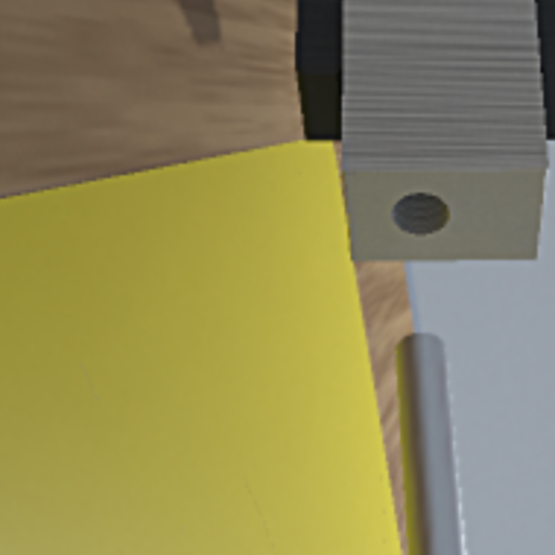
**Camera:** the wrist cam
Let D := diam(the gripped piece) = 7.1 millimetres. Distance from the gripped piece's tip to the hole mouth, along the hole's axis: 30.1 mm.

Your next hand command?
Tilt the gripped piece's tail end 2° to the left and 6° away from the viewer, pivoting on its leading end. Shift the gripped piece 6.1 mm away from the viewer. Then push it straight in.
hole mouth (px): (420, 214)
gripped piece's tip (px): (420, 350)
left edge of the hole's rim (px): (391, 214)
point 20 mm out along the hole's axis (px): (423, 319)
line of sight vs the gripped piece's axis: 47°
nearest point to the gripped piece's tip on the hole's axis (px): (424, 376)
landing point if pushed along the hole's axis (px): (417, 184)
